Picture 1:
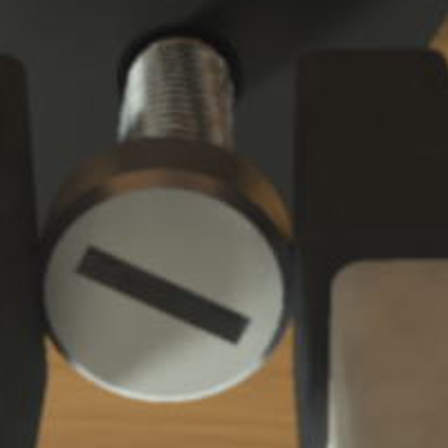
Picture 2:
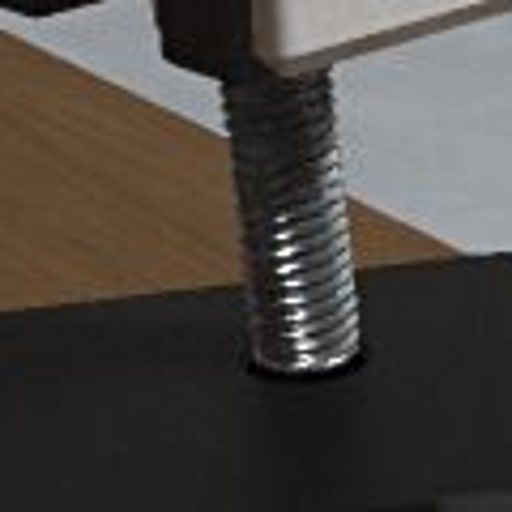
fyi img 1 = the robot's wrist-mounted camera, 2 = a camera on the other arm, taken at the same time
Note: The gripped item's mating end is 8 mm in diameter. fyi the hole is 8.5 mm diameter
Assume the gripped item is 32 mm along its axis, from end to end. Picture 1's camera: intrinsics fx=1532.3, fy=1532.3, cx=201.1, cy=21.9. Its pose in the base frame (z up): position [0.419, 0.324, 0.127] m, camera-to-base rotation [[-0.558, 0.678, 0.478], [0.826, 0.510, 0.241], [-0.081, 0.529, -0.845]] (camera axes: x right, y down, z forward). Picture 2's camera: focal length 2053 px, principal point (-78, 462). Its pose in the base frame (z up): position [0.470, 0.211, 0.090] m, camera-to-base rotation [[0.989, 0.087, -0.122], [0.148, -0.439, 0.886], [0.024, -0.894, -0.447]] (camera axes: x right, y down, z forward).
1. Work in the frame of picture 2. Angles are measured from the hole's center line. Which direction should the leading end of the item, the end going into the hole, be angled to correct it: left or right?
left

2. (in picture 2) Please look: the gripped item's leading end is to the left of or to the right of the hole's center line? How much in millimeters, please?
0.1 mm right

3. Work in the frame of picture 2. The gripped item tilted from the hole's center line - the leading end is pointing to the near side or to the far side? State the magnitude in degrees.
2.4° to the far side

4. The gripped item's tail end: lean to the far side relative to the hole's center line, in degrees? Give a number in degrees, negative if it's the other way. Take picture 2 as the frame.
-2.4

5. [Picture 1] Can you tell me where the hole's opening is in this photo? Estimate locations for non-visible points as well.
(180, 79)

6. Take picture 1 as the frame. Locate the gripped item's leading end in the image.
(180, 83)

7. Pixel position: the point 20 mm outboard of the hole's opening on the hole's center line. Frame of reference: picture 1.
(172, 216)

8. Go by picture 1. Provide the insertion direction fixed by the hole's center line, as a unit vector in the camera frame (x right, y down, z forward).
[0.01, -0.41, 0.91]

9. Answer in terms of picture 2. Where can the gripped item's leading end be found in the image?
(306, 350)

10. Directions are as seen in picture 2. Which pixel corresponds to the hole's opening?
(305, 356)

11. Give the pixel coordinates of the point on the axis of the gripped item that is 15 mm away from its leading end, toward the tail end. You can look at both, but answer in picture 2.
(284, 160)

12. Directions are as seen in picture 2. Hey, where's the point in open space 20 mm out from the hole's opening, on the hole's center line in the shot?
(290, 93)

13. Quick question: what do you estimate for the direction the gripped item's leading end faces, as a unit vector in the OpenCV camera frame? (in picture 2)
[0.19, 0.86, 0.47]

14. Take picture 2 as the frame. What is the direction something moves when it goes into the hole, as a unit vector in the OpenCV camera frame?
[0.13, 0.89, 0.44]

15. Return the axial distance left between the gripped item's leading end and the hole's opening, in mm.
0.4

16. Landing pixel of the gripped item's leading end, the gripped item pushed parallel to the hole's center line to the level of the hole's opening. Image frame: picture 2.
(306, 355)

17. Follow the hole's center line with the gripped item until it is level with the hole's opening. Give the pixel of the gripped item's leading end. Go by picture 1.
(180, 81)

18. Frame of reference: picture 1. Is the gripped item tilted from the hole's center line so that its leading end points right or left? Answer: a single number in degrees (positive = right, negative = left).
0.5
